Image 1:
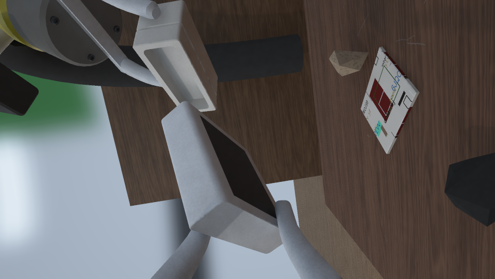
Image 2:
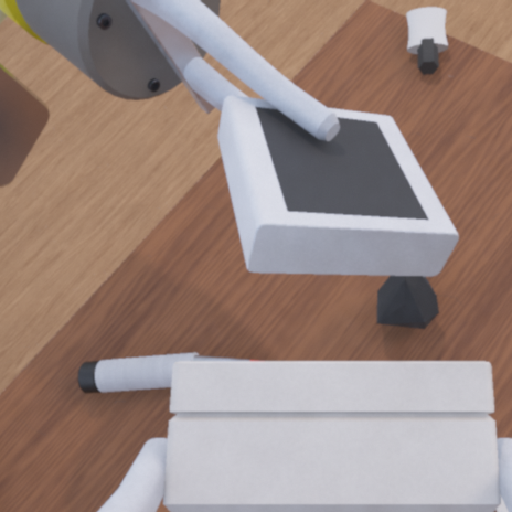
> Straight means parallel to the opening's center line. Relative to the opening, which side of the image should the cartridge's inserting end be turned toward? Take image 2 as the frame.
Left
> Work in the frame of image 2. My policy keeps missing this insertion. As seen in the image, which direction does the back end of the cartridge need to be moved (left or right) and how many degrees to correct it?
Right, 15 degrees
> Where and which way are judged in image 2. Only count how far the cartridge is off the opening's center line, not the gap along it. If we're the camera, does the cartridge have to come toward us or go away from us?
toward us
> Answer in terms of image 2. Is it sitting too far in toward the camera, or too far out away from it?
Too far out away from it
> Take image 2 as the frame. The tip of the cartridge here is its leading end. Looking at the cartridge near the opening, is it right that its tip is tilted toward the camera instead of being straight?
Yes
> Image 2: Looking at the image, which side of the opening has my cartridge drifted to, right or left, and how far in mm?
Right, 6.1 mm
